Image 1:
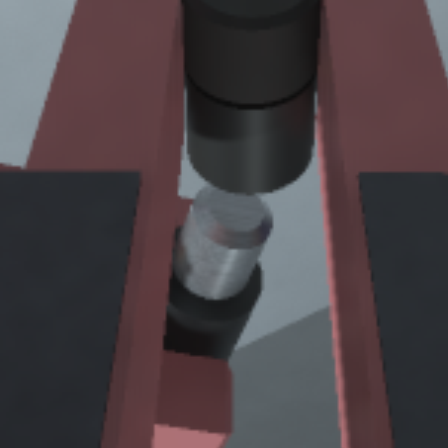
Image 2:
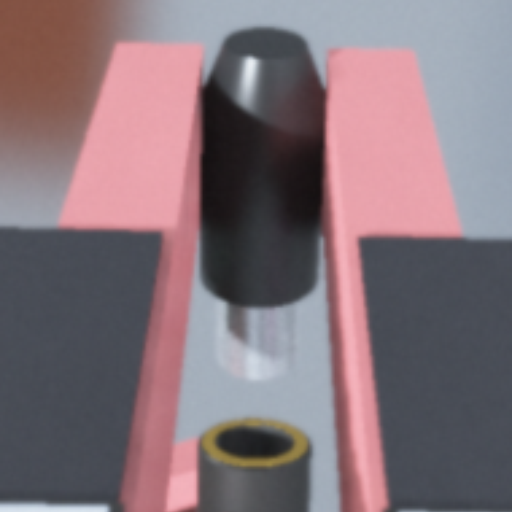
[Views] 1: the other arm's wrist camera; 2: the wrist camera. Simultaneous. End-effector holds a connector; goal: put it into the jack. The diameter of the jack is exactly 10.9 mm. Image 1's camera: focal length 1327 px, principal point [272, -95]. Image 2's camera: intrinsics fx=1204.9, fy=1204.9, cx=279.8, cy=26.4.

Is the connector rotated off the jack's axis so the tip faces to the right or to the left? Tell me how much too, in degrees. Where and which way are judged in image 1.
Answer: right, 16°
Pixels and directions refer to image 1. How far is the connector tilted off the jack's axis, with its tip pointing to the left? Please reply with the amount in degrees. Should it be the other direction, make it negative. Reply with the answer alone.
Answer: -16
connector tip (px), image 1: [236, 206]
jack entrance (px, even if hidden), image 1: [250, 146]
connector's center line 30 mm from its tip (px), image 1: [178, 337]
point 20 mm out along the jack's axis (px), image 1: [249, 248]
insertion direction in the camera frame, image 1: [0.02, -0.78, -0.63]
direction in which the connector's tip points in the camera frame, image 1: [0.29, -0.75, -0.60]
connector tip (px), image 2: [257, 363]
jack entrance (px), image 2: [254, 441]
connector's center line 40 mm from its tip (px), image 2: [264, 88]
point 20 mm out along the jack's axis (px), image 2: [258, 297]
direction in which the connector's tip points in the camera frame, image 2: [-0.03, 0.93, 0.37]
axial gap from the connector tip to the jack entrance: 12 mm
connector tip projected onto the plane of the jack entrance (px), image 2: [255, 447]
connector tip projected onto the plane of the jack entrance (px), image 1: [236, 146]
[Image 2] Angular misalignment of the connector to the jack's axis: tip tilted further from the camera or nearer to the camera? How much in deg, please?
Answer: further, 16°
